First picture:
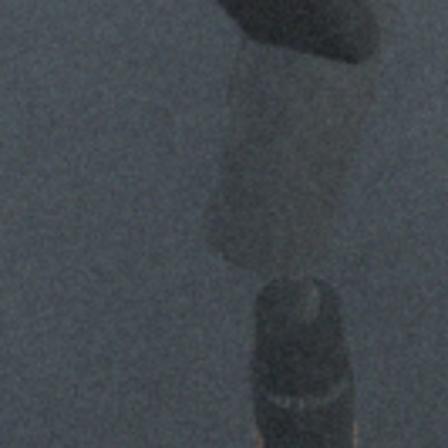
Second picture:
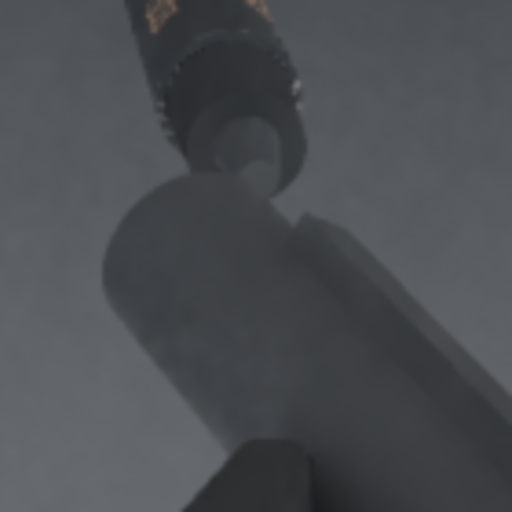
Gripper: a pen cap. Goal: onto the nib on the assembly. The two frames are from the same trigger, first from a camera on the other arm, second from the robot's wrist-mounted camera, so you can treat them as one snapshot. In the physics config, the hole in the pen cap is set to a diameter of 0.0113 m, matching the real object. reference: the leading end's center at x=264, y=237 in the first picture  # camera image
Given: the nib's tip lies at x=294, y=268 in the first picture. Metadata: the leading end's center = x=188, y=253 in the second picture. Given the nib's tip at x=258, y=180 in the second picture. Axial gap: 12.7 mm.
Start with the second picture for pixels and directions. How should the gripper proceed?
Swing the pen cap's tail end 15° left and 13° closer to the camera, pivoting on its leading end. Shift the pen cap 6 mm right and 2 mm farther from the camera. Then guide it straight on.
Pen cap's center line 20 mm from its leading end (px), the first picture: x=307, y=80
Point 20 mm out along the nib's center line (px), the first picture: x=287, y=146
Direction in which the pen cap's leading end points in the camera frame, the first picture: [-0.29, 0.76, 0.58]
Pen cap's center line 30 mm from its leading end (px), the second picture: x=391, y=484
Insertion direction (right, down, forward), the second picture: [-0.21, -0.36, 0.91]
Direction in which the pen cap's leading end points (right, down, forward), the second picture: [-0.50, -0.45, 0.74]
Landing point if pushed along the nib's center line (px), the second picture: x=170, y=187
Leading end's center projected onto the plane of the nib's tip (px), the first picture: x=270, y=312

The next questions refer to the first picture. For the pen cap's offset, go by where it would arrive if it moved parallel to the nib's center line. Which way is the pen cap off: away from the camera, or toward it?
toward

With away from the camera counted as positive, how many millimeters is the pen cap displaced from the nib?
-6 mm
